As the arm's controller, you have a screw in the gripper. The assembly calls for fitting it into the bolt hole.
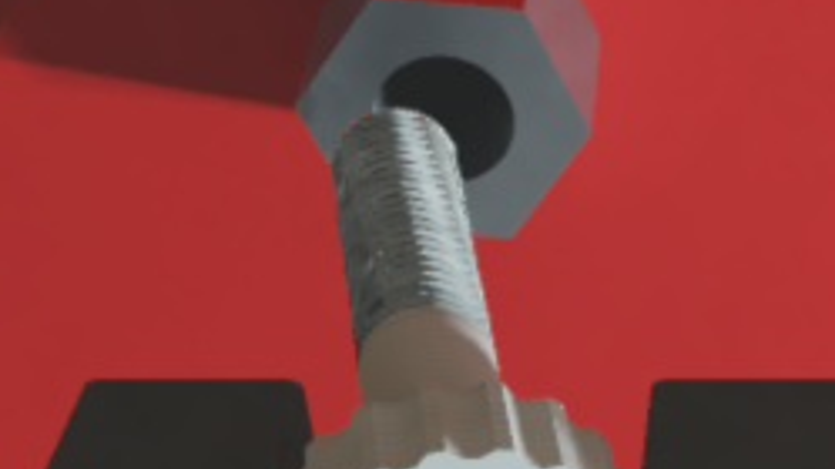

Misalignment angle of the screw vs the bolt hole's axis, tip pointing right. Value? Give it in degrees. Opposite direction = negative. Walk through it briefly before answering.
Tip at [393, 161]
20 mm back along its center line: [427, 366]
If it were straight, that would be at [348, 374]
The difference has a component of 75.7 px right
At about 23.92 px/mm, that's 75.7 / 23.92 = 3.2 mm
Its back end leans asin(3.2 / 20) = 9° that way, so its tip points left
Final answer: -9
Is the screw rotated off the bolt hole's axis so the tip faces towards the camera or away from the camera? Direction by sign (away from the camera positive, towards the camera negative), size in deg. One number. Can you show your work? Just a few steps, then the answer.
If it were straight, the screw would be seen about 28° from end-on
It's seen about 26° from end-on
Its back end leans 28 - 26 = 2° towards the camera, so its tip points away from the camera
Final answer: +2
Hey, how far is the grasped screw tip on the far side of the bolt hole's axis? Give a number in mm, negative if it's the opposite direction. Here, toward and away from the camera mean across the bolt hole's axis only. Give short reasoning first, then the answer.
Tip at [393, 161], bolt hole at [443, 120]
Gap along the axis ≈ 3.6 mm
Pushed straight in, it lands at [400, 128]
Its miss has a component of 16.9 px away from the camera
Scale that way ≈ 18.21 px/mm
Offset = 16.9 / 18.21 = 0.9 mm
Final answer: +0.9
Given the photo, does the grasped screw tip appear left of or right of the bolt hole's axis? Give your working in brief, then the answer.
Tip at [393, 161], bolt hole at [443, 120]
Gap along the axis ≈ 3.6 mm
Pushed straight in, it lands at [400, 128]
Its miss has a component of 41.3 px left
Scale that way ≈ 20.76 px/mm
Offset = 41.3 / 20.76 = 2.0 mm
Final answer: Left
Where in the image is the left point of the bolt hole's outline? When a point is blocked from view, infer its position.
[373, 105]
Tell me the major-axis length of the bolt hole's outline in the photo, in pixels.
144 px
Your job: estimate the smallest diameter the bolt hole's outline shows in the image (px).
126 px
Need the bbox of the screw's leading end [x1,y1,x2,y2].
[332, 106, 453, 214]
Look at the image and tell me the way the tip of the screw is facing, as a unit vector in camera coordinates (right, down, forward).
[-0.23, -0.53, 0.82]
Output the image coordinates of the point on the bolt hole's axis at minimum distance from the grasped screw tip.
[437, 153]
